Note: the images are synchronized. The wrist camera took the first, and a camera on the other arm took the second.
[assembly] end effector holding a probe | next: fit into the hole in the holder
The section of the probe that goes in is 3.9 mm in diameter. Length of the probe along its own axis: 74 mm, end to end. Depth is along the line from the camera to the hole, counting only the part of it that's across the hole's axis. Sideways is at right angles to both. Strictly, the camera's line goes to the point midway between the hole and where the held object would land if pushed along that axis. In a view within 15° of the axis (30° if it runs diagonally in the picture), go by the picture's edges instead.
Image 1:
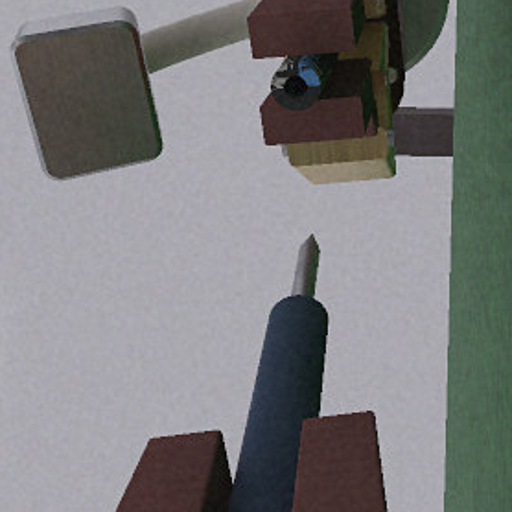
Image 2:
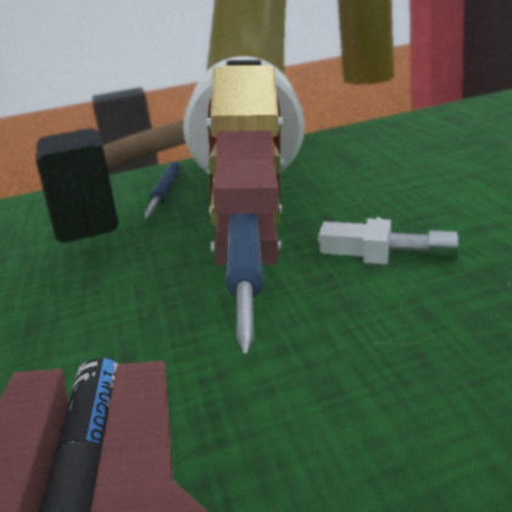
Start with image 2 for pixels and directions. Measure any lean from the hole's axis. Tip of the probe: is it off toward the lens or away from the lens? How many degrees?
Toward the lens, 2.0°
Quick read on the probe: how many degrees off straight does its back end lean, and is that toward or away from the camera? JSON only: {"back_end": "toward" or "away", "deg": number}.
{"back_end": "away", "deg": 2.0}
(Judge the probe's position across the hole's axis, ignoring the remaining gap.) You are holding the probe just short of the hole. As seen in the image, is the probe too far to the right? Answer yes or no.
Yes
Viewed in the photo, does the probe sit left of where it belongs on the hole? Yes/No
No
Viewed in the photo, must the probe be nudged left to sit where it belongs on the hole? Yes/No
Yes
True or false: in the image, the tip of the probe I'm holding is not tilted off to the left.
False
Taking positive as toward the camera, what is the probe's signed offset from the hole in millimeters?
+2.3 mm
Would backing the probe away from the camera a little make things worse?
No
